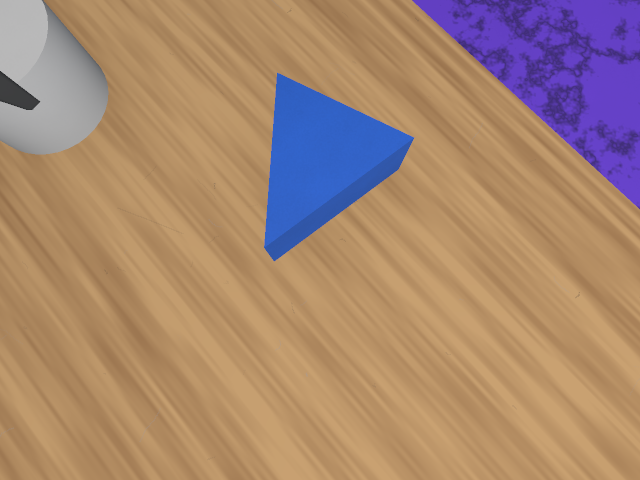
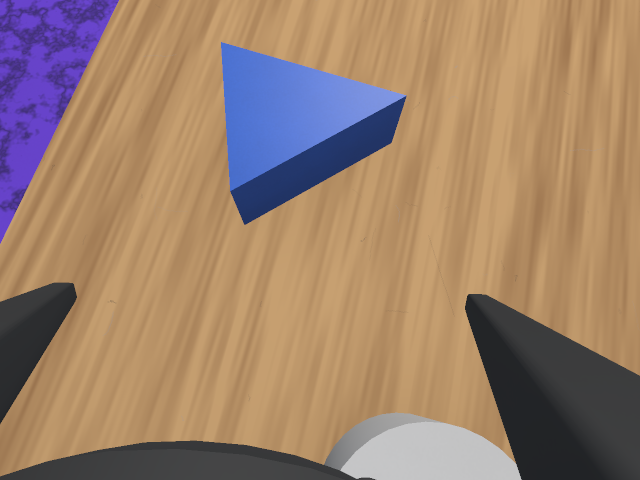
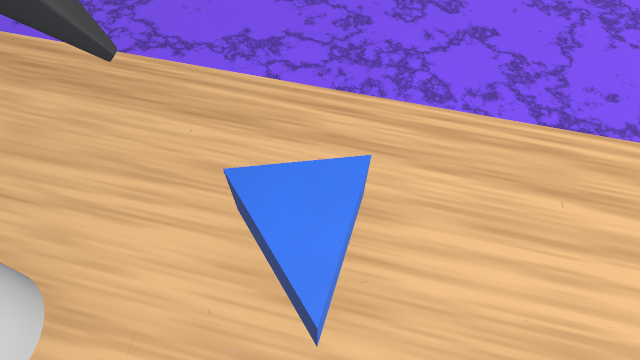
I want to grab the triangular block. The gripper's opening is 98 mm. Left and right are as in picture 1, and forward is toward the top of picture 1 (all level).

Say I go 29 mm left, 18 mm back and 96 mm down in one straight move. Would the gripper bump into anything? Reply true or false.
true
